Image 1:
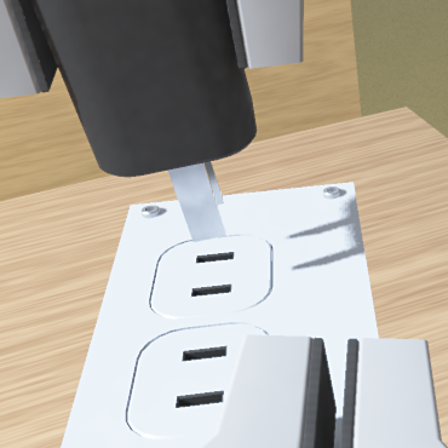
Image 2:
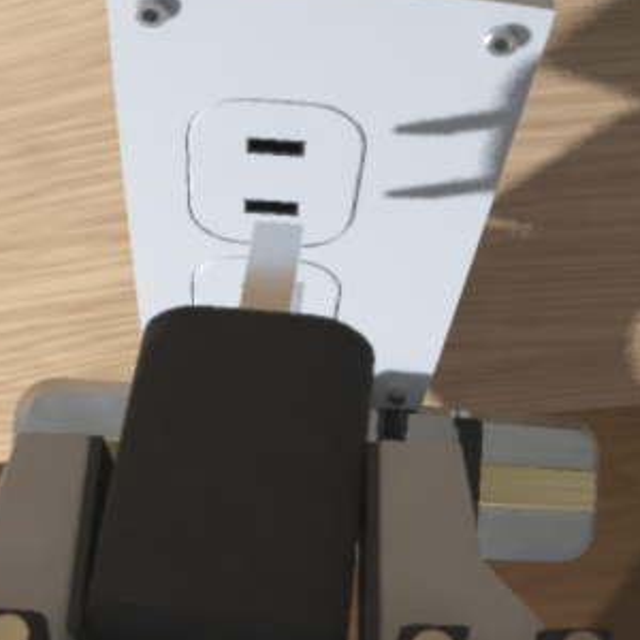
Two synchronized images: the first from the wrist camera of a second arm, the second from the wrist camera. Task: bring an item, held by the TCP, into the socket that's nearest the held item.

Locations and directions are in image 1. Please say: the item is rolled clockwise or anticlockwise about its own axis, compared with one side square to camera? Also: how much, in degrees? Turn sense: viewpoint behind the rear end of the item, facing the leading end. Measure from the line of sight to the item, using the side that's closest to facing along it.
clockwise, 7.6 degrees
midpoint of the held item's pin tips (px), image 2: [281, 254]
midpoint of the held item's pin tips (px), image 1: [209, 221]
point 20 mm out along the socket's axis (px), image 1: [192, 185]
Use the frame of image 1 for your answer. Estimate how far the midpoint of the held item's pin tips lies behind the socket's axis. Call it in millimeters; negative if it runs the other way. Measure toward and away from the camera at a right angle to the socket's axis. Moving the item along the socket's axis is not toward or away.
-2
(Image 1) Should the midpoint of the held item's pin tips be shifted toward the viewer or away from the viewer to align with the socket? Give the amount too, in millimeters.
away, 2 mm
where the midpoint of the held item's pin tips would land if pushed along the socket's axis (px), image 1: [222, 275]
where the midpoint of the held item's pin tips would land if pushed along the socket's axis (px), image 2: [286, 185]
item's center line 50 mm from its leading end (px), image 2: [226, 612]
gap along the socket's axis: 13 mm
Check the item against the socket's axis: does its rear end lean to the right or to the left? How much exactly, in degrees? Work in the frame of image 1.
left, 4.5 degrees
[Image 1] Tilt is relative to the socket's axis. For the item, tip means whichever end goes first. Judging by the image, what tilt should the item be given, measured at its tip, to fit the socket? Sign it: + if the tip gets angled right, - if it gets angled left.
-4.5°
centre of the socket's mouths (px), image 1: [213, 273]
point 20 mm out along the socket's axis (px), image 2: [264, 291]
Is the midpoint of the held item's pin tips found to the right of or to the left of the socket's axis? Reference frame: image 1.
right
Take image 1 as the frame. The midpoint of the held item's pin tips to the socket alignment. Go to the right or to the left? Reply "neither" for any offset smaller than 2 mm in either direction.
neither
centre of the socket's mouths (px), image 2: [273, 178]
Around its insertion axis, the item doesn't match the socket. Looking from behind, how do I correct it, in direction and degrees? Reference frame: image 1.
Clockwise by 4.5°
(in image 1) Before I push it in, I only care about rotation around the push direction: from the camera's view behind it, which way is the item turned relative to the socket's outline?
Counterclockwise
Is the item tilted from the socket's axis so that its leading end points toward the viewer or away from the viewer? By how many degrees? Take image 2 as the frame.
toward, 1.5 degrees
